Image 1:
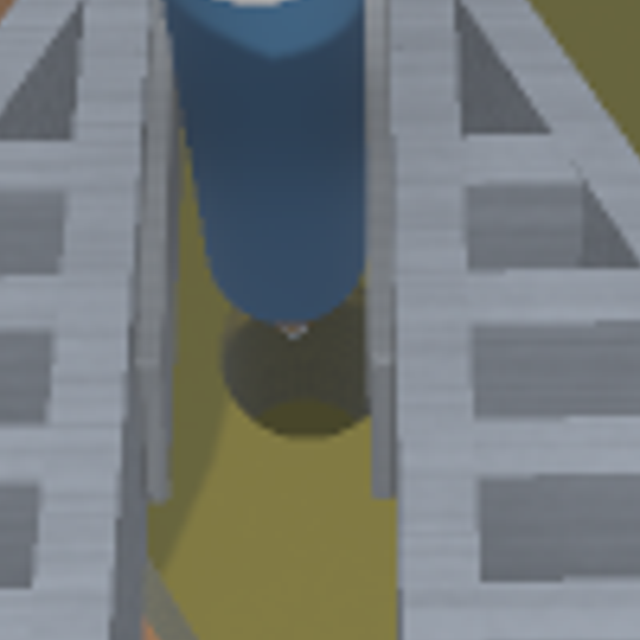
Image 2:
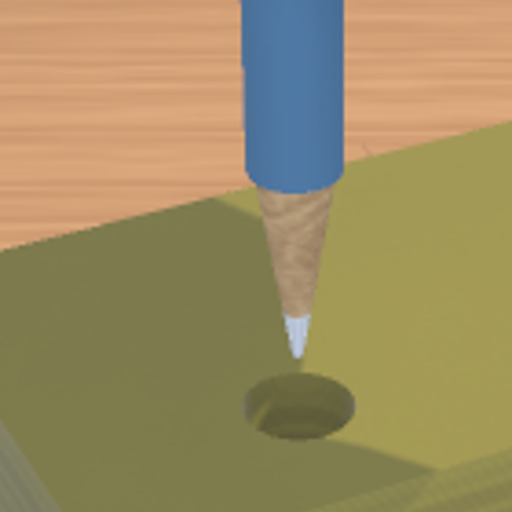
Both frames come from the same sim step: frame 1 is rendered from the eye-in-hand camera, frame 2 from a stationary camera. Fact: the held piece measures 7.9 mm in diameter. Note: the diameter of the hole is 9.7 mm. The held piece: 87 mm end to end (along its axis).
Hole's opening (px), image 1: (307, 352)
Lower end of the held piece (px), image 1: (294, 329)
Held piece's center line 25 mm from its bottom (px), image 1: (283, 211)
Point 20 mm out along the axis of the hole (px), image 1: (309, 268)
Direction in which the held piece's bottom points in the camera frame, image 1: [-0.02, 0.30, 0.95]
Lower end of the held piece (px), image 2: (297, 354)
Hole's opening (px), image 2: (299, 406)
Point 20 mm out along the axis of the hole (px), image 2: (297, 205)
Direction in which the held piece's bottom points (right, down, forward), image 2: [-0.01, 0.79, 0.61]
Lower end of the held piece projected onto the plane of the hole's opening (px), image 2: (298, 411)
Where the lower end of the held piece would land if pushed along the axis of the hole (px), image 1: (294, 352)
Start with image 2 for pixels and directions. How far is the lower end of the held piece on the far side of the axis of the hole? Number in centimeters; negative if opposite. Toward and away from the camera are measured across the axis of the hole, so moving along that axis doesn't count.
-0.07
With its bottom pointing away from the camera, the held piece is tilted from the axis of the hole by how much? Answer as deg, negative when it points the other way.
1
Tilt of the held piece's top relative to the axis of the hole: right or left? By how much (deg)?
0°
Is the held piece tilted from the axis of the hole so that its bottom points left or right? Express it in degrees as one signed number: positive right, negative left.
0
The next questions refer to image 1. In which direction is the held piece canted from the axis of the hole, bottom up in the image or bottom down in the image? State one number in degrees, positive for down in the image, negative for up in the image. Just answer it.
0
